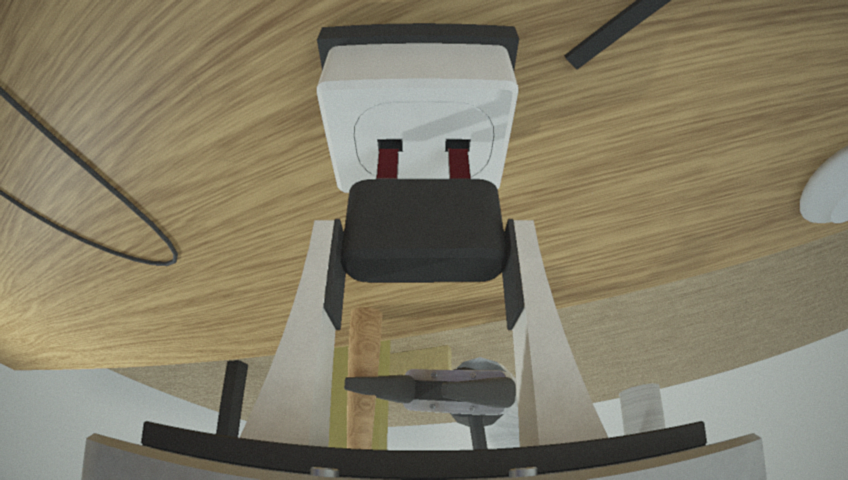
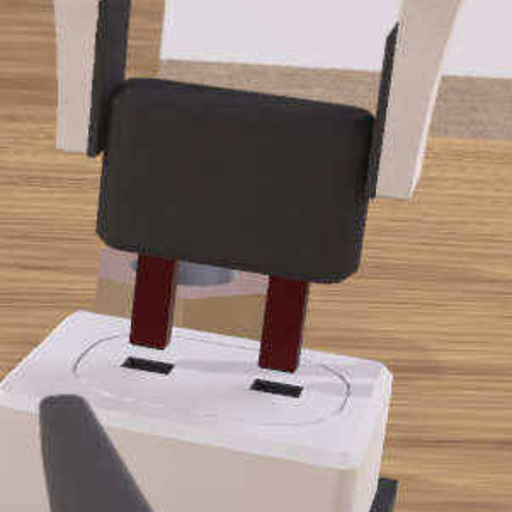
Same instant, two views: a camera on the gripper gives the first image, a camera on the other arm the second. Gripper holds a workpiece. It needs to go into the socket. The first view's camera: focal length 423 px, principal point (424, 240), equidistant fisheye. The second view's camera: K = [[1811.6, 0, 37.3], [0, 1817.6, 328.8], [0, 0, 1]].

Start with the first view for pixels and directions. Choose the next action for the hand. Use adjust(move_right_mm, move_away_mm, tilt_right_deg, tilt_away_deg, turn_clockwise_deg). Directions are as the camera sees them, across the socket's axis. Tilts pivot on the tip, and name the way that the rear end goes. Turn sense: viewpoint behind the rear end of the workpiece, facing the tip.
adjust(0.2, 0.2, 0, 0, 0)
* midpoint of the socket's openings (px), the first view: (424, 145)
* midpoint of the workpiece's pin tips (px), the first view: (423, 152)
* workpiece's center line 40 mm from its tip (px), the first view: (424, 258)
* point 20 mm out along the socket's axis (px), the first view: (424, 191)
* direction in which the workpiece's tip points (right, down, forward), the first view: [-0.01, -0.83, 0.56]
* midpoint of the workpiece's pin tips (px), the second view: (213, 356)
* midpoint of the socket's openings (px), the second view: (211, 376)
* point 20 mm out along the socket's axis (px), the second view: (225, 262)
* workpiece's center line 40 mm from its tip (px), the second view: (241, 120)
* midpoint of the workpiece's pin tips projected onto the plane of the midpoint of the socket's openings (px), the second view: (210, 376)
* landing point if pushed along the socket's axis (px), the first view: (423, 144)
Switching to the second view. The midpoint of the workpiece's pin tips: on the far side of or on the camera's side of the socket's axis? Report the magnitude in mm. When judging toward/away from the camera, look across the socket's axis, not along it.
far side, 0.2 mm
